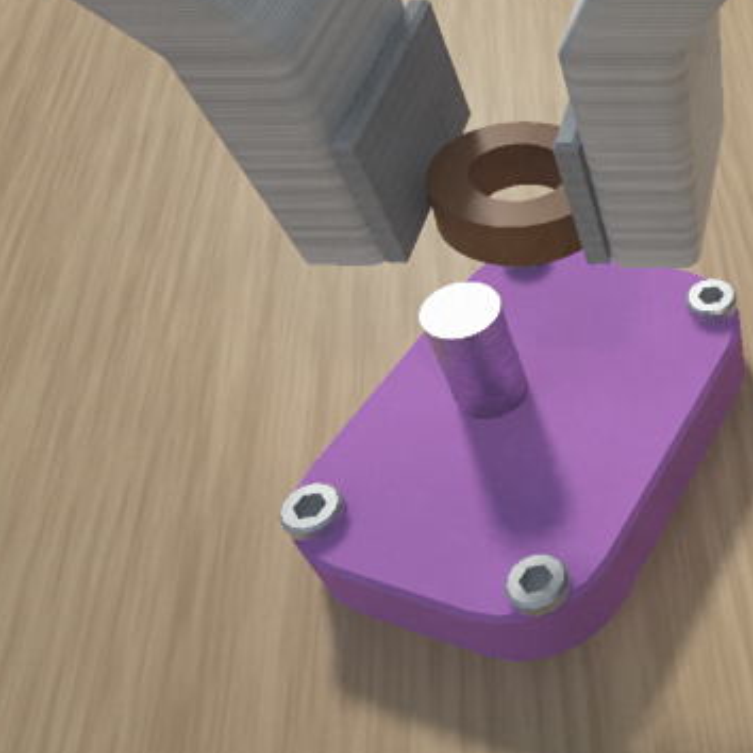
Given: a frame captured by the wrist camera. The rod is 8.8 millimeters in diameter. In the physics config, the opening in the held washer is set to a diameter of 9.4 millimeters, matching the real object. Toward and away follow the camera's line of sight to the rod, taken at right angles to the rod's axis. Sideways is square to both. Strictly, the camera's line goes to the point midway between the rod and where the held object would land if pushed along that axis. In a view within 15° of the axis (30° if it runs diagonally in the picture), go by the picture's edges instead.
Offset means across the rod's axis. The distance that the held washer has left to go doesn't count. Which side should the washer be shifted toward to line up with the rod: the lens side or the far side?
the far side

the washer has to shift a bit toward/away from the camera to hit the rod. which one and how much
away, 5.8 mm

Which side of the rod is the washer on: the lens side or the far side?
the lens side

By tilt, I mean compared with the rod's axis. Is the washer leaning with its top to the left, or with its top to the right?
Top to the right

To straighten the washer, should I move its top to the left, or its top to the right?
Top to the left

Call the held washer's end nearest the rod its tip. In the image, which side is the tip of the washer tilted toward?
Left

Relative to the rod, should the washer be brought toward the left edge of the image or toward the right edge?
It should be brought toward the left edge.

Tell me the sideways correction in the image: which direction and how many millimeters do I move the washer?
Left, 9.6 mm
